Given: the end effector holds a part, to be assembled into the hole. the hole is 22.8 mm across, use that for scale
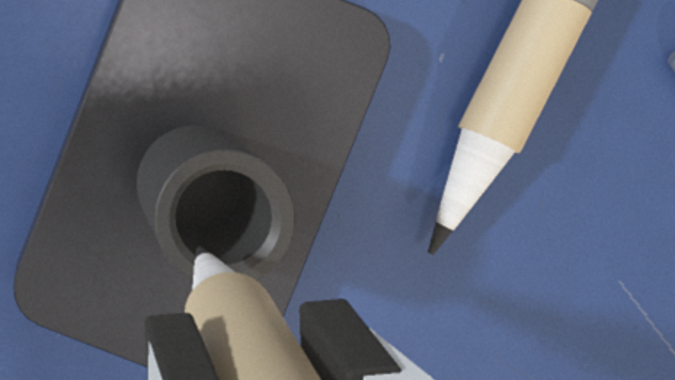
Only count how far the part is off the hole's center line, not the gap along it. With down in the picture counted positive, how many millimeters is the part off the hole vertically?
6 mm
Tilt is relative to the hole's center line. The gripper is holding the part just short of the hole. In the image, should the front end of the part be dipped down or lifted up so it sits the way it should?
down
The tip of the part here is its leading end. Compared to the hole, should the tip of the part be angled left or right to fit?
Left.
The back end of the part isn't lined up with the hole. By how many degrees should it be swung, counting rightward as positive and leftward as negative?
+2.0°
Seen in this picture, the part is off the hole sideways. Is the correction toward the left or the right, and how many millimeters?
Toward the right, 7 mm
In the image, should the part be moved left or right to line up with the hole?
Right
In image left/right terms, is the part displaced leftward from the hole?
Yes
